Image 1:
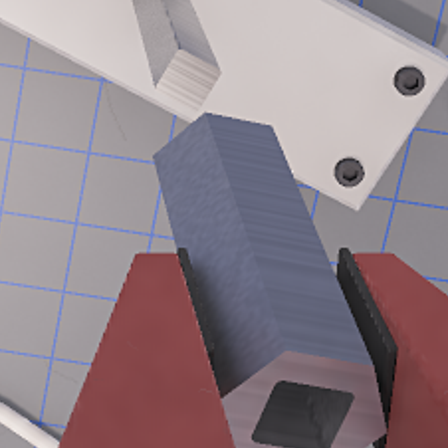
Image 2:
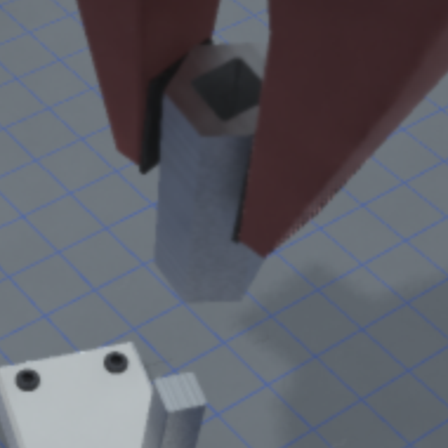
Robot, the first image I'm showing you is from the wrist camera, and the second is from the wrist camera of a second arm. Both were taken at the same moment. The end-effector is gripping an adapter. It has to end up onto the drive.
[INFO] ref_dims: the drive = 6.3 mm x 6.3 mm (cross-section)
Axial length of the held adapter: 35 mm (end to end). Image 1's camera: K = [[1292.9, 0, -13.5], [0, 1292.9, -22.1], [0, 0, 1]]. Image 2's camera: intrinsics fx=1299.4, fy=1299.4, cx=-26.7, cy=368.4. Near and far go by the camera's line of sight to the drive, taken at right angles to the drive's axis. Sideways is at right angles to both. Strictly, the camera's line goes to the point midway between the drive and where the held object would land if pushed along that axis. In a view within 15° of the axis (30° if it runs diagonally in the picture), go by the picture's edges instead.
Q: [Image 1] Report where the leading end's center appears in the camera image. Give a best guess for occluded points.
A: [218, 167]
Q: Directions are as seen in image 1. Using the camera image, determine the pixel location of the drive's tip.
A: [188, 80]
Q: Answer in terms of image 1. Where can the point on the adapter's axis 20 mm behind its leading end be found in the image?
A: [260, 292]
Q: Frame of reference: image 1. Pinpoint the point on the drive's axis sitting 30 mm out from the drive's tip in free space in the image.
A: [220, 172]
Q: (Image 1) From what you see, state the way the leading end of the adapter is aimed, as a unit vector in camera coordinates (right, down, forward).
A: [-0.03, -0.43, 0.90]
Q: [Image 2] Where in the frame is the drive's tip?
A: [180, 391]
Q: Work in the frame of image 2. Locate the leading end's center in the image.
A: [209, 262]
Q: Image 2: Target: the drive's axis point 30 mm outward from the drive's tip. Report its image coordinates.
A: [211, 253]
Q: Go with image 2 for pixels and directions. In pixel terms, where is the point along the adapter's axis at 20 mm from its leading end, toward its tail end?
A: [220, 172]
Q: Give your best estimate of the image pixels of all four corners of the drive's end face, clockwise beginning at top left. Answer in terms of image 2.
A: [153, 379], [192, 371], [207, 403], [167, 412]
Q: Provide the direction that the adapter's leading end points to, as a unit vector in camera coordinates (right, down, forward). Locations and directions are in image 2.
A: [0.09, 0.46, 0.88]
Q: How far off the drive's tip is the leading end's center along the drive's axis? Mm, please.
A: 28 mm
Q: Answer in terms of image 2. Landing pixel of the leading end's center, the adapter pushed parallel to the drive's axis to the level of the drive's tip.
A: [180, 391]
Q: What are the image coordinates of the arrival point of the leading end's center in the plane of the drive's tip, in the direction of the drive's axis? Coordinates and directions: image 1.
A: [188, 81]
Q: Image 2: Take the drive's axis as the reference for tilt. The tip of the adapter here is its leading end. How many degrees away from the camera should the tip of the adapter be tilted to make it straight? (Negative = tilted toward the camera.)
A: -12°
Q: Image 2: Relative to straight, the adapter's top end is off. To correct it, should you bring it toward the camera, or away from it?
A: away
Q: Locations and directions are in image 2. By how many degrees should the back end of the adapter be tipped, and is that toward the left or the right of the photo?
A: 3°, toward the right.
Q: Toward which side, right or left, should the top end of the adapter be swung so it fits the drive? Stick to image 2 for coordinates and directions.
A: right
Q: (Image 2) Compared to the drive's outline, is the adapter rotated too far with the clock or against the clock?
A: against
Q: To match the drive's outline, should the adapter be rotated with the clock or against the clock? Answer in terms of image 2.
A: with
